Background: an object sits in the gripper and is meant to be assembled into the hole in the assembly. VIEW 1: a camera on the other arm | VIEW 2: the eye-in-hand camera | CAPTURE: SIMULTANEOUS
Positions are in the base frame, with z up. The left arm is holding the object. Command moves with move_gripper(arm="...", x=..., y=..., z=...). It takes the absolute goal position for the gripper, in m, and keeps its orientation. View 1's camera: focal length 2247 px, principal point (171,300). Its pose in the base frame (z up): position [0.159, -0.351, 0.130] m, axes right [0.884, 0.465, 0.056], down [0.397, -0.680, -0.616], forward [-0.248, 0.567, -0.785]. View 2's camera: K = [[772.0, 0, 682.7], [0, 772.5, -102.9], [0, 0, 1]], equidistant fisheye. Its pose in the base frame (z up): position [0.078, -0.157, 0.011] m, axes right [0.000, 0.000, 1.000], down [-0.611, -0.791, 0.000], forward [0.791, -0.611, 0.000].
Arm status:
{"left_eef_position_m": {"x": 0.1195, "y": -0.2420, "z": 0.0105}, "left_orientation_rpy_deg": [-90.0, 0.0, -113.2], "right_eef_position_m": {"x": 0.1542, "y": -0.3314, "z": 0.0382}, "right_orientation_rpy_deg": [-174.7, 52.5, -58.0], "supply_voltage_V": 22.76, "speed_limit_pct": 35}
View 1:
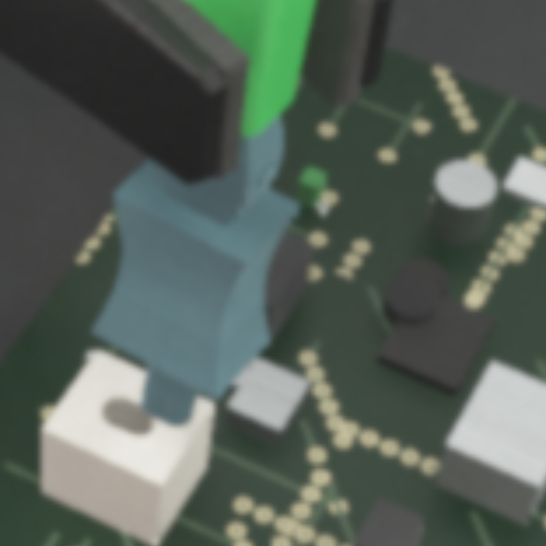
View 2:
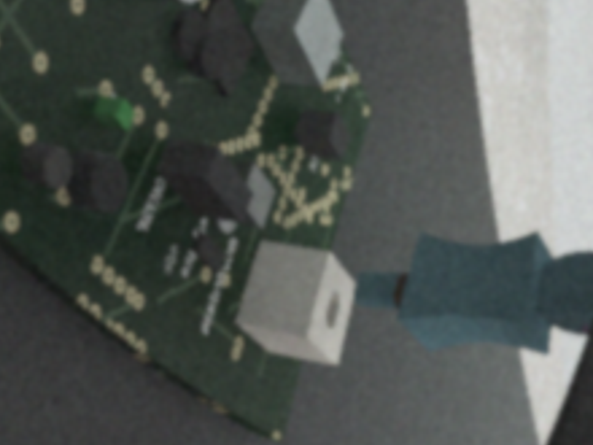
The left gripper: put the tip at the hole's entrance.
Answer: move_gripper(arm="left", x=0.1160, y=-0.2422, z=0.0073)
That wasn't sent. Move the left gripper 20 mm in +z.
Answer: move_gripper(arm="left", x=0.1195, y=-0.2420, z=0.0305)
